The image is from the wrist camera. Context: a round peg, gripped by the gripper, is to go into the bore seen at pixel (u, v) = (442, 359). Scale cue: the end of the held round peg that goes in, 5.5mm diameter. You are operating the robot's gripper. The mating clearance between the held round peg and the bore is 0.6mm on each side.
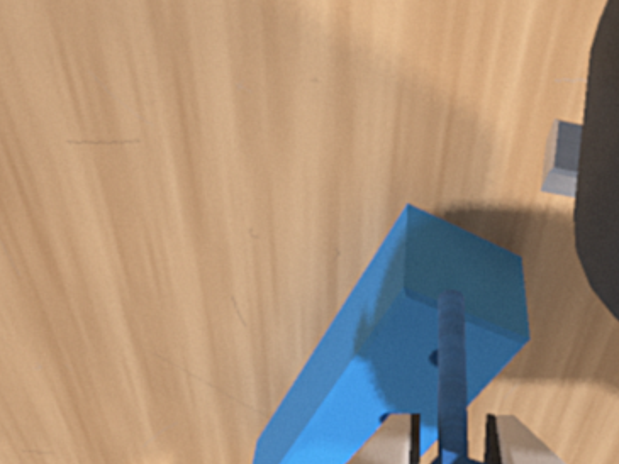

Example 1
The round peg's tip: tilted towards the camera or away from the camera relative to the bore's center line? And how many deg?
0°
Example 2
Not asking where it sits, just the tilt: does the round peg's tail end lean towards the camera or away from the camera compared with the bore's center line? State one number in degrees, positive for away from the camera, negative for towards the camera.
0
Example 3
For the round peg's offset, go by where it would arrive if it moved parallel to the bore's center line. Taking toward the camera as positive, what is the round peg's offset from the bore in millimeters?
26.7 mm
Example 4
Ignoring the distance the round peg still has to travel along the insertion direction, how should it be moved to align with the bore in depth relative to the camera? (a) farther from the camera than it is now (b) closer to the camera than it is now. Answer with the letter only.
a
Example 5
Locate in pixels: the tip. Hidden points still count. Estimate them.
[451, 297]
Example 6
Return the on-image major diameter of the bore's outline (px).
27
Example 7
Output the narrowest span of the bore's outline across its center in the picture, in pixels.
18
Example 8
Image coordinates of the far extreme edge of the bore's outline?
[443, 368]
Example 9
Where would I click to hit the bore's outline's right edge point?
[456, 359]
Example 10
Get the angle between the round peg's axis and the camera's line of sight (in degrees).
43
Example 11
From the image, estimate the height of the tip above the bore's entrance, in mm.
6.9
